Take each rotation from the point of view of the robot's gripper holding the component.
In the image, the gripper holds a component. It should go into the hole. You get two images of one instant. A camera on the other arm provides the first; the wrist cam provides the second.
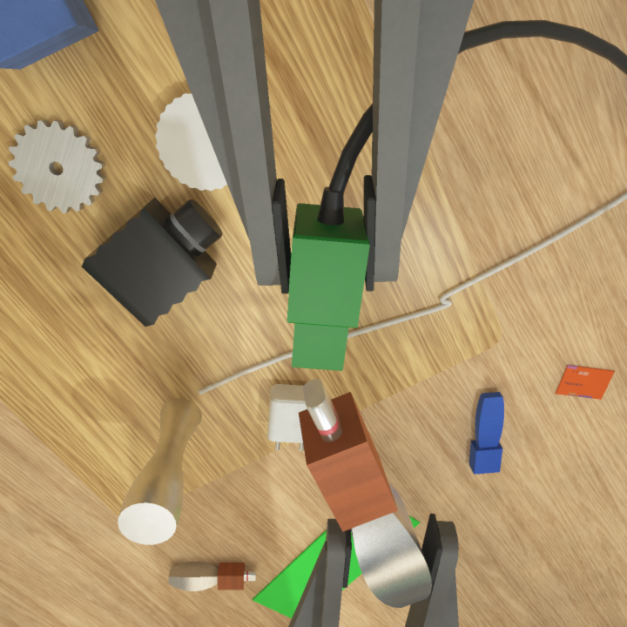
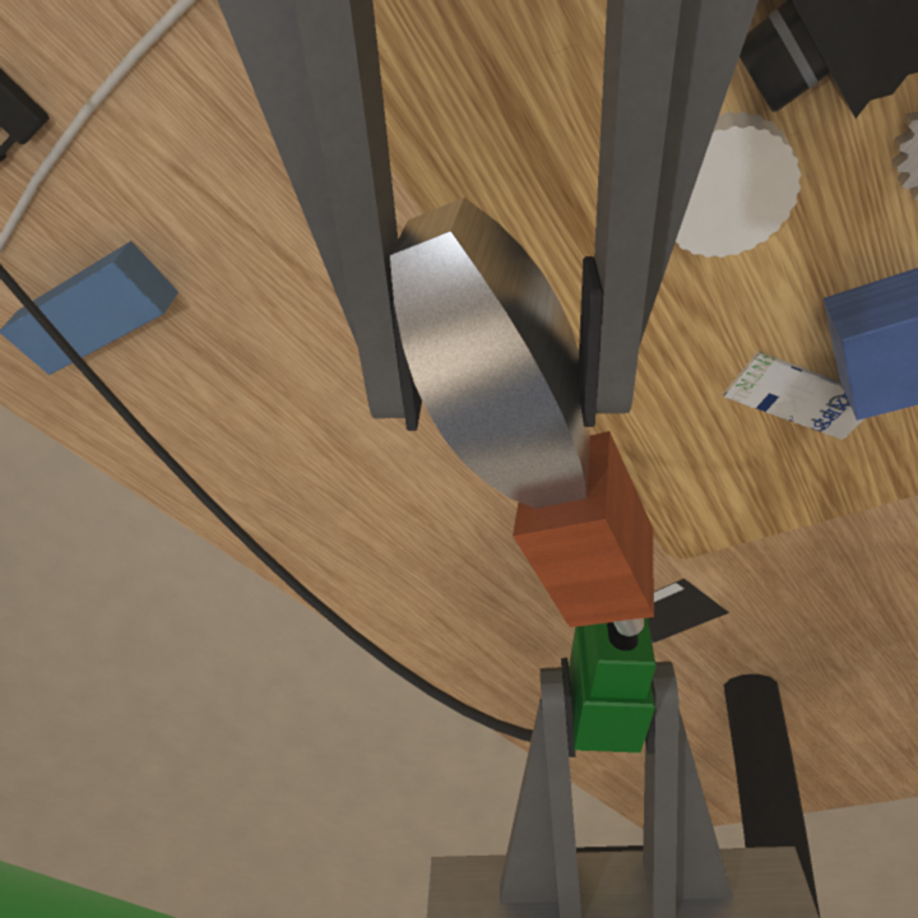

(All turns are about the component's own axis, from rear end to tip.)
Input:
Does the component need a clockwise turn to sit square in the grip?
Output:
no

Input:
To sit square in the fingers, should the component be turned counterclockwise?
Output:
yes

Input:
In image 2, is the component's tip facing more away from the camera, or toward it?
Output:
away
